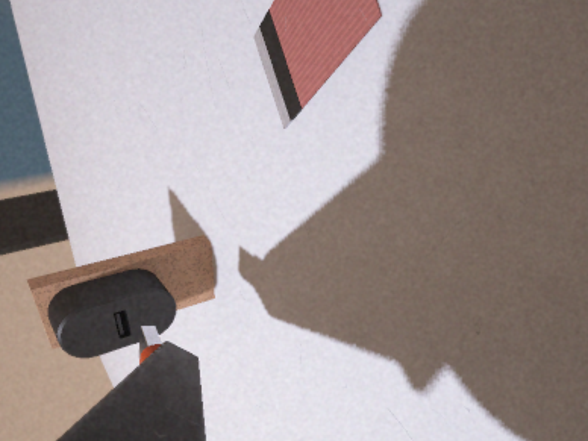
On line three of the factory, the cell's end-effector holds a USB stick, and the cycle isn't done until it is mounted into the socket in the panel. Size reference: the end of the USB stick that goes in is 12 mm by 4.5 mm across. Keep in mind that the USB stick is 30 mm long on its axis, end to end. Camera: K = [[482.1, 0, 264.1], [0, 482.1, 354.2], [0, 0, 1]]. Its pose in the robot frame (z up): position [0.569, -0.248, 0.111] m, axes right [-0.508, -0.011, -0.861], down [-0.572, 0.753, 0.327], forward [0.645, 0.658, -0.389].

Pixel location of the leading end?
(146, 341)
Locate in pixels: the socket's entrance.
(122, 324)
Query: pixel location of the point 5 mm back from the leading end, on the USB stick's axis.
(149, 350)
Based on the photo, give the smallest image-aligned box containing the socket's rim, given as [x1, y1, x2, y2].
[113, 309, 131, 339]
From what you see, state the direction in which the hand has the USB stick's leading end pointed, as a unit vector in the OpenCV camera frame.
[-0.37, -0.59, 0.72]
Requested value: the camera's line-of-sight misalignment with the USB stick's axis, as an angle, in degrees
37°
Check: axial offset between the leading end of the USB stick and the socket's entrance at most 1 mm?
No
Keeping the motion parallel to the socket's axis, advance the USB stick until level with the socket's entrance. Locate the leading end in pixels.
(116, 294)
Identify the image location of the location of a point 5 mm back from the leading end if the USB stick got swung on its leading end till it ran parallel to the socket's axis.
(152, 350)
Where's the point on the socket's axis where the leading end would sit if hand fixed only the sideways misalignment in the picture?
(151, 372)
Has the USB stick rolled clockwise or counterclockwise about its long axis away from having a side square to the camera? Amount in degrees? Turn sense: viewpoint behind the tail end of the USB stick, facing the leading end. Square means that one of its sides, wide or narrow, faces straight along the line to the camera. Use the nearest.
Clockwise, 19°
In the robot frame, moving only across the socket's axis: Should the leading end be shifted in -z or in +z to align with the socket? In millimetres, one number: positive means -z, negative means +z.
-0.4
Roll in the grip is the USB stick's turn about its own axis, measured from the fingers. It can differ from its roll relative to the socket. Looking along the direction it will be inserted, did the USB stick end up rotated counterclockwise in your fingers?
Yes
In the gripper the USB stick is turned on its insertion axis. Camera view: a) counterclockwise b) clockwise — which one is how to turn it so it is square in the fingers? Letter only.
b
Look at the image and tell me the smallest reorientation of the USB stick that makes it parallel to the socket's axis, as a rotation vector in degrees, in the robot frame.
[0, -9, -2]
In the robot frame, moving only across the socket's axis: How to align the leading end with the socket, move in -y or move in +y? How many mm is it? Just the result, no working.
+y, 13.5 mm
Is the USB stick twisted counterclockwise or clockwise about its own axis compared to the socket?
Clockwise
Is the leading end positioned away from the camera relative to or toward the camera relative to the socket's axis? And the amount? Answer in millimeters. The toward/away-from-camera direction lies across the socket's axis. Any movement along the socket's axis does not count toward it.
Toward, 13.0 mm
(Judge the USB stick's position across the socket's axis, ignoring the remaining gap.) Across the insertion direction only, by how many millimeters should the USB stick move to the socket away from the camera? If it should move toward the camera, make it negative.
+13.0 mm
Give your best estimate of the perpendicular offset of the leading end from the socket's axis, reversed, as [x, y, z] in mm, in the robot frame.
[0.0, 13.5, 0.4]
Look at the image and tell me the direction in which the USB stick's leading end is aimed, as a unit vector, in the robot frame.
[0.99, 0.04, -0.15]
